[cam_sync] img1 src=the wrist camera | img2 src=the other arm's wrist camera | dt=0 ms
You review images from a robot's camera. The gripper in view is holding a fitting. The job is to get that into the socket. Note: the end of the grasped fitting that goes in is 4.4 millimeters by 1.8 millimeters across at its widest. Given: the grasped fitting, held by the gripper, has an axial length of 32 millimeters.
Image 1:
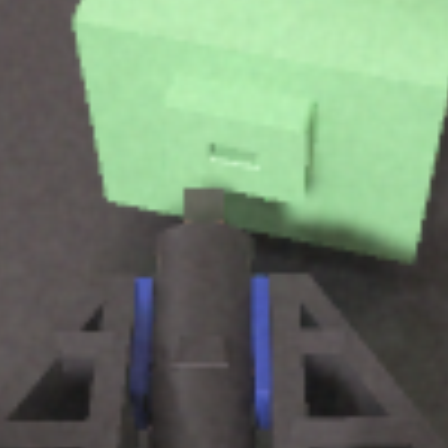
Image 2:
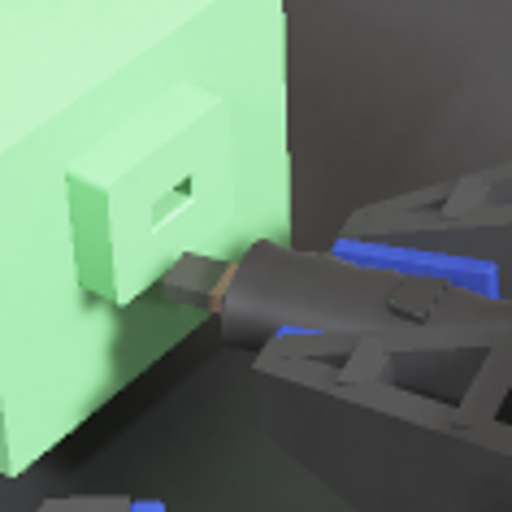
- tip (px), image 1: (204, 192)
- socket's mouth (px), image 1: (234, 156)
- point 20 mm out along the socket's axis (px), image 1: (183, 316)
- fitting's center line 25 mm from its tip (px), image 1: (202, 400)
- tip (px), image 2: (173, 274)
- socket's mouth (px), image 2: (173, 202)
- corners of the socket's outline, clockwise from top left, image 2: (152, 206), (192, 175), (193, 199), (154, 229)
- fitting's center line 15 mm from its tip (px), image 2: (339, 316)
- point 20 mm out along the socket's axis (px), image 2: (366, 295)
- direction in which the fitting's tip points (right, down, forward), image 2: [-0.94, -0.25, 0.25]
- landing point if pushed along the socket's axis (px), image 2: (154, 265)
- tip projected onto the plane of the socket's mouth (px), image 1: (209, 178)
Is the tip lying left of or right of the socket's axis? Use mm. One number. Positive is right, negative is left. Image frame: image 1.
-1.8
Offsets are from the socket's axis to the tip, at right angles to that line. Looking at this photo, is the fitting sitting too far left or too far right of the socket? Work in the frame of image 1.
It's sitting too far left.
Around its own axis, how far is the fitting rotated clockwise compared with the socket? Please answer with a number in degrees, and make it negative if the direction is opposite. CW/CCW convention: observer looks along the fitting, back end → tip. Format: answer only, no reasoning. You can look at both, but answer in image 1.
0
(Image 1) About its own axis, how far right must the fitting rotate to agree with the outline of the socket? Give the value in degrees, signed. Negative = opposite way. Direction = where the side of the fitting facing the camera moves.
0
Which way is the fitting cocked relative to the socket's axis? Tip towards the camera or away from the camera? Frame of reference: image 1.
away
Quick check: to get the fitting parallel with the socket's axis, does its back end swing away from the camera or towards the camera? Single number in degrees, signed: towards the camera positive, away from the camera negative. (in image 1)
-4
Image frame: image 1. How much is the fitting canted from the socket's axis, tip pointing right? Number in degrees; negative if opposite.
-14
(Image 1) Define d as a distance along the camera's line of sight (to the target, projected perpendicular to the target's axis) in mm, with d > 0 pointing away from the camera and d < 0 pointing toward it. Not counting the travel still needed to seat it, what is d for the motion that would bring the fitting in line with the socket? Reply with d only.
-5.3
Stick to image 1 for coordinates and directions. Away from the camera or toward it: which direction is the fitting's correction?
Toward the camera.
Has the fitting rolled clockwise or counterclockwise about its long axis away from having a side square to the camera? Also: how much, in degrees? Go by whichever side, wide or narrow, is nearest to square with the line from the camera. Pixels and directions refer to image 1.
Hard to tell from this view: somewhere between 14 degrees clockwise and 29 degrees counterclockwise. I'd look again from closer, or from another side.
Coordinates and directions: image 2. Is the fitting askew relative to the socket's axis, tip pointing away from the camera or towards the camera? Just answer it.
towards
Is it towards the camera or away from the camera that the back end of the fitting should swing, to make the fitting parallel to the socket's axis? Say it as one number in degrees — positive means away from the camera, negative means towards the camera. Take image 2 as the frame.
-10
